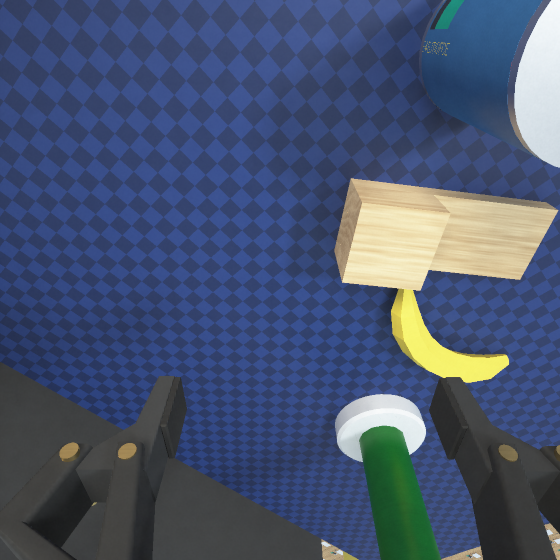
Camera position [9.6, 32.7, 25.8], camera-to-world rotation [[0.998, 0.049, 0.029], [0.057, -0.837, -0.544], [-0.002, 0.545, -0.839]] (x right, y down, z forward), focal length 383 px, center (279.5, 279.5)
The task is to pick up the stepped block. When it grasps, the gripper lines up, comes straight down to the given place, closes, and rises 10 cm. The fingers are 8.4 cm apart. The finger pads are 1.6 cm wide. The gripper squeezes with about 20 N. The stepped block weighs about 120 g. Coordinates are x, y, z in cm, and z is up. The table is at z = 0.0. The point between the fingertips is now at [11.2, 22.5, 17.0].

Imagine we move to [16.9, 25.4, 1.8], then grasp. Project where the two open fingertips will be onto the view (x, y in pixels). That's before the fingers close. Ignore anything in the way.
[323, 175] and [455, 176]

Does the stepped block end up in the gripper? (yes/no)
no

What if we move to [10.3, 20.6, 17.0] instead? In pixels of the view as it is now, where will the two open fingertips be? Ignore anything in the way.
[165, 428] and [395, 429]

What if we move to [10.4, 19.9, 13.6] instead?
[188, 370] and [376, 371]

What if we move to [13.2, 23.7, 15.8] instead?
[248, 343] and [489, 344]

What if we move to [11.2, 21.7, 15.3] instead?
[195, 372] and [413, 373]

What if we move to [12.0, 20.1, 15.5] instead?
[218, 405] and [425, 406]

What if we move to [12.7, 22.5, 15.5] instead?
[233, 362] and [460, 363]

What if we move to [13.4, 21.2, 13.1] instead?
[257, 345] and [446, 346]
